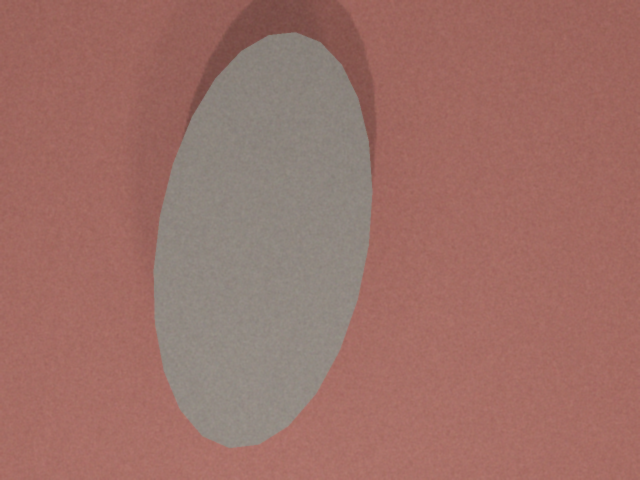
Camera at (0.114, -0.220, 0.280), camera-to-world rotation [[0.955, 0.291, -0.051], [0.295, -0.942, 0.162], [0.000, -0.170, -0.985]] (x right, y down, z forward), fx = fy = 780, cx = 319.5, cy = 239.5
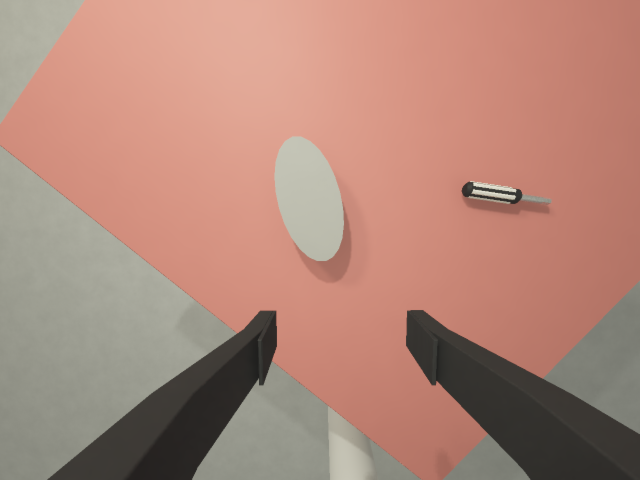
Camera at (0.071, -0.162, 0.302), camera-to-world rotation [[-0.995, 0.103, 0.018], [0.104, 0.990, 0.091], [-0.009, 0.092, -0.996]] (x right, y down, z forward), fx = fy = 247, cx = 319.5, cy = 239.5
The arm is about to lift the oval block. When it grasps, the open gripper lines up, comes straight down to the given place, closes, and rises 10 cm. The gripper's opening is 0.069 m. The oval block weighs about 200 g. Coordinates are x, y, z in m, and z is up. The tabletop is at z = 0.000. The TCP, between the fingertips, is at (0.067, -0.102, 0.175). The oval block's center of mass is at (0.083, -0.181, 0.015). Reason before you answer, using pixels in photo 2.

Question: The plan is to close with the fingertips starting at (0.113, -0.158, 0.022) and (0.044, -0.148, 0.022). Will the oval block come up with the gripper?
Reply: Open fingertips: (286, 224) and (347, 226)
Their height above the table: 0.022 m
Way in: a finger hits the oval block at (285, 215).
Answer: No.
